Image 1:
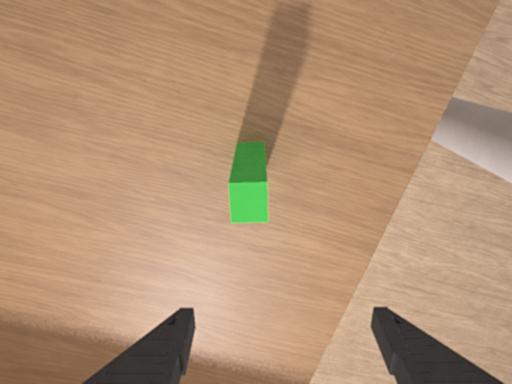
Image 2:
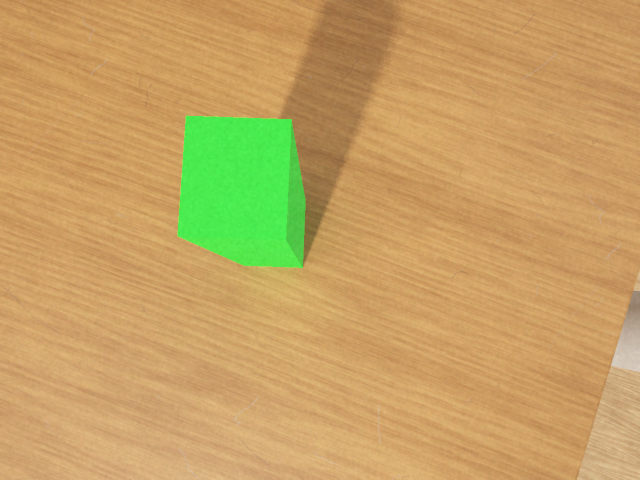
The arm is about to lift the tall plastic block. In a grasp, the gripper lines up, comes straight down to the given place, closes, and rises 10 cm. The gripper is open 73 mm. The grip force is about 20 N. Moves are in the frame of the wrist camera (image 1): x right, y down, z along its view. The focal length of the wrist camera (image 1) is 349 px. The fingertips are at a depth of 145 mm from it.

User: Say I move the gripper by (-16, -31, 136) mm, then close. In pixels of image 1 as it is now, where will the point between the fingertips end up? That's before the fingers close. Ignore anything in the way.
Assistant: (250, 218)

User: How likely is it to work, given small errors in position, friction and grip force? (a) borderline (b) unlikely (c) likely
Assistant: b

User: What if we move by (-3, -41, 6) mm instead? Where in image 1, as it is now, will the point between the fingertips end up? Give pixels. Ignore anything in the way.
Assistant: (275, 216)

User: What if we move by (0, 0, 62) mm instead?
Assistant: (274, 279)

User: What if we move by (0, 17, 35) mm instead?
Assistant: (277, 326)

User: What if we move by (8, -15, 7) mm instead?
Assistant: (300, 277)

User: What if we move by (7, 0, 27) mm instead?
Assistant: (293, 296)

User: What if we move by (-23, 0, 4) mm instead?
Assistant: (228, 313)

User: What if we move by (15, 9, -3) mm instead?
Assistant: (321, 343)
